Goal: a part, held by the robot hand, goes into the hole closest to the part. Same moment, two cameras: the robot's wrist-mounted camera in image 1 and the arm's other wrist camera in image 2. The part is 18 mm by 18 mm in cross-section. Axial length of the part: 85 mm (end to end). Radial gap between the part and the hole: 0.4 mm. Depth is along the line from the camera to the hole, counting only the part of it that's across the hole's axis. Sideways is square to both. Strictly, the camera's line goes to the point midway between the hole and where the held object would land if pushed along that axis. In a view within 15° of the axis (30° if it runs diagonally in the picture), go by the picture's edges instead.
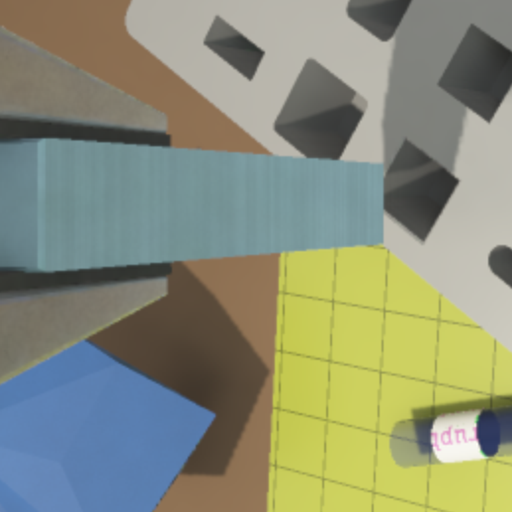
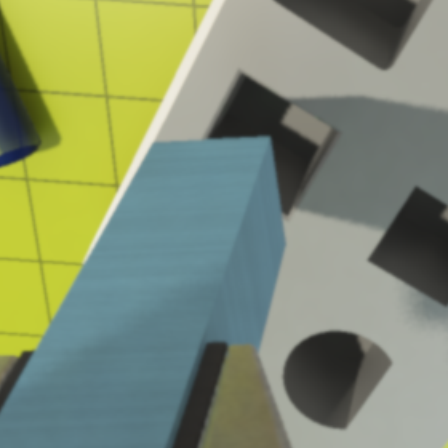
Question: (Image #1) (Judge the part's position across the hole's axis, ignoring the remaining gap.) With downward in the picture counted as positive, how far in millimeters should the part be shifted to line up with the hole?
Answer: -2.2 mm
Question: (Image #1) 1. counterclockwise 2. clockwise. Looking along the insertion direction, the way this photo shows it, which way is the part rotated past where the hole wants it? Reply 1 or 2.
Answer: 1
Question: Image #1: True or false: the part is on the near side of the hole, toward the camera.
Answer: False
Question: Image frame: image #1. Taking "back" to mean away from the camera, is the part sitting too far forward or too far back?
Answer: too far back
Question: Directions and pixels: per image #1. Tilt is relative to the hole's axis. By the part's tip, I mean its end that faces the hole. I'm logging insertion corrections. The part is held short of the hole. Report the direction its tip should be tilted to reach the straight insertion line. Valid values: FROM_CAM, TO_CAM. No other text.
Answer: TO_CAM
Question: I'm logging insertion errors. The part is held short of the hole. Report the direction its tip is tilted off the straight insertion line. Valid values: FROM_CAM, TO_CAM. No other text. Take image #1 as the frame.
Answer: FROM_CAM
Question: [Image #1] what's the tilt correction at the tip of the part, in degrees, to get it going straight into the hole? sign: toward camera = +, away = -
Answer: +2°
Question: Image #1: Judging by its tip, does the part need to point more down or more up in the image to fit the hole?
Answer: up
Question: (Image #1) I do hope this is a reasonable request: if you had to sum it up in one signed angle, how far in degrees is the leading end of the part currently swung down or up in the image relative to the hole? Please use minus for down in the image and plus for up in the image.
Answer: -3°
